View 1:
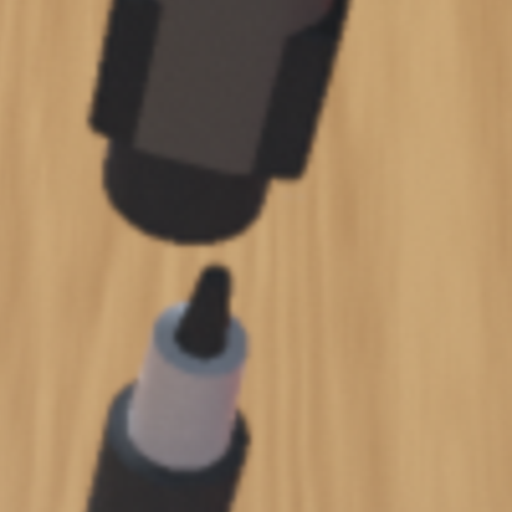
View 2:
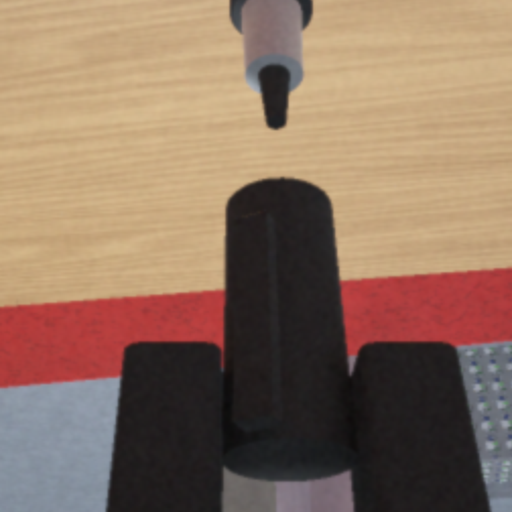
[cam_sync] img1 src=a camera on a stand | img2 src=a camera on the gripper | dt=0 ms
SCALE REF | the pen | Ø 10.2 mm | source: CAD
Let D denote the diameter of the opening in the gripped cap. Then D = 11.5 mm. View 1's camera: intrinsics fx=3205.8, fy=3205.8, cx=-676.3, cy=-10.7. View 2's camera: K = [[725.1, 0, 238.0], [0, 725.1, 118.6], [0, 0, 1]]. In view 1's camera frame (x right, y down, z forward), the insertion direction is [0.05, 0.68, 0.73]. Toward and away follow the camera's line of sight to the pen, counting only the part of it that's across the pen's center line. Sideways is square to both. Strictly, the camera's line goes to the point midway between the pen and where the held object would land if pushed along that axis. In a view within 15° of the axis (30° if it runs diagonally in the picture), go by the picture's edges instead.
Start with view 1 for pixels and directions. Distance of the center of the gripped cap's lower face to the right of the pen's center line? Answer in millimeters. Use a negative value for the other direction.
-5
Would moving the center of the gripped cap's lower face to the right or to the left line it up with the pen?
Right
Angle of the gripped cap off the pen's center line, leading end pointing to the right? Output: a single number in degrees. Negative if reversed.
0
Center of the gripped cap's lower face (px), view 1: (183, 185)
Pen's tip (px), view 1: (216, 276)
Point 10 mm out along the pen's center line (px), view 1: (233, 210)
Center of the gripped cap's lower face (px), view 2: (278, 208)
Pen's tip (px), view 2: (276, 122)
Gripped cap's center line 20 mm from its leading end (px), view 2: (284, 342)
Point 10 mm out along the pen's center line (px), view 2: (278, 176)
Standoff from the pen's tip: 12 mm
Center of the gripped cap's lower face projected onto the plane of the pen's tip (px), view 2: (275, 144)
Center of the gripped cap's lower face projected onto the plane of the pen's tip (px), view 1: (164, 263)
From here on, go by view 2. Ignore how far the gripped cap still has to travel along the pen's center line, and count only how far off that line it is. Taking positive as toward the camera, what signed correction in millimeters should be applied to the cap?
+5 mm
